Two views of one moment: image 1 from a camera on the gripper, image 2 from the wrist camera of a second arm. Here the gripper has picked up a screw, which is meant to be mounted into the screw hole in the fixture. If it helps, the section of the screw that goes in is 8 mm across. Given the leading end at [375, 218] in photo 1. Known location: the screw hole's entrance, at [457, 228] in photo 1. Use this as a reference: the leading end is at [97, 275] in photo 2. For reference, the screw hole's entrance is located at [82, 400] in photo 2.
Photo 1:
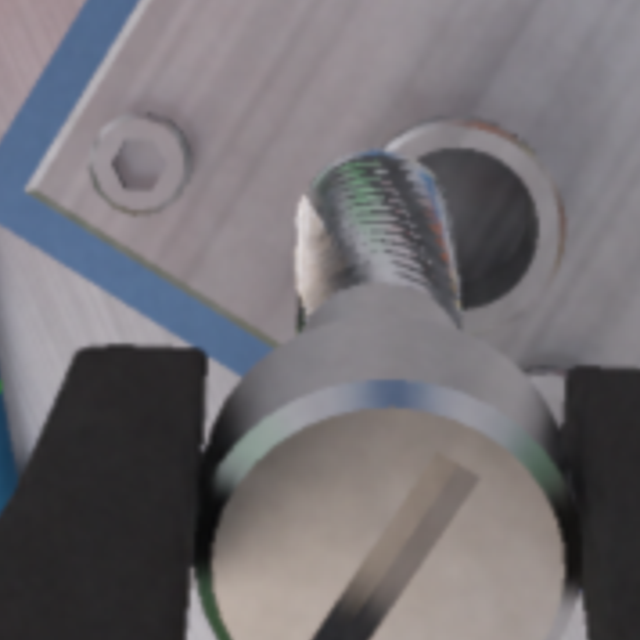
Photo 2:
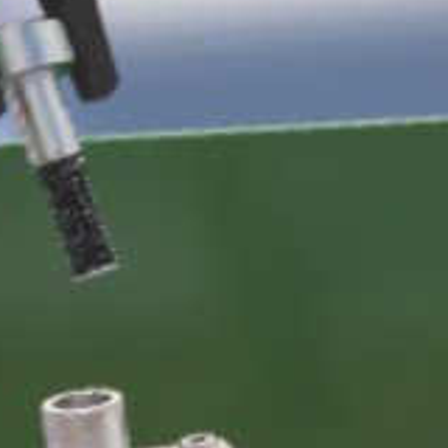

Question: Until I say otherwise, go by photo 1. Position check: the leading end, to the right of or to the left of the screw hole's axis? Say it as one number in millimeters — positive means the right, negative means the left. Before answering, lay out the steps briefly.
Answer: Leading end at [375, 218], screw hole at [457, 228]
Gap along the axis ≈ 18.5 mm
Pushed straight in, it lands at [382, 200]
Its miss has a component of 75.8 px to the left
Scale that way ≈ 17.35 px/mm
Offset = 75.8 / 17.35 = 4.4 mm
=> -4.4

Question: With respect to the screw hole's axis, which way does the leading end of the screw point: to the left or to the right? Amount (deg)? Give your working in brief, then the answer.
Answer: Leading end at [375, 218]
30 mm back along its center line: [384, 483]
If it were straight, that would be at [359, 259]
The difference has a component of 24.3 px to the right
At about 24.42 px/mm, that's 24.3 / 24.42 = 1.0 mm
Its back end leans asin(1.0 / 30) = 2° that way, so its leading end points to the left
=> 2° left

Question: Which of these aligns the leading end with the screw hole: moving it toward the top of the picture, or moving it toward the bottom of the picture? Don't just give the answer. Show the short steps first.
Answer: Leading end at [375, 218], screw hole at [457, 228]
Gap along the axis ≈ 18.5 mm
Pushed straight in, it lands at [382, 200]
Its miss has a component of 27.7 px toward the top of the picture
Scale that way ≈ 17.47 px/mm
Offset = 27.7 / 17.47 = 1.6 mm
=> down

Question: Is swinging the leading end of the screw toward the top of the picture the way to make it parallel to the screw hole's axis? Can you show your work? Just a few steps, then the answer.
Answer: Leading end at [375, 218]
30 mm back along its center line: [384, 483]
If it were straight, that would be at [359, 259]
The difference has a component of 228.3 px toward the bottom of the picture
At about 24.66 px/mm, that's 228.3 / 24.66 = 9.3 mm
Its back end leans asin(9.3 / 30) = 18° that way, so its leading end points toward the top of the picture
=> no
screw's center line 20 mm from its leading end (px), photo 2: [52, 146]
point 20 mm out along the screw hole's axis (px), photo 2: [66, 269]
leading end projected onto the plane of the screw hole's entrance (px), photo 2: [111, 394]

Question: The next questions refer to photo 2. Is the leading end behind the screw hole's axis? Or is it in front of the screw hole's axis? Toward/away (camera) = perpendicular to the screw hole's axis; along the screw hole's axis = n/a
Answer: behind

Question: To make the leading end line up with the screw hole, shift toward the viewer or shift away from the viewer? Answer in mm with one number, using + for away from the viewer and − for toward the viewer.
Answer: -1.4

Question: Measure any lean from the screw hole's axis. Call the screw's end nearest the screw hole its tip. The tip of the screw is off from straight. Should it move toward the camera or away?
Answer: away

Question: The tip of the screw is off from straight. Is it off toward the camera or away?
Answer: toward
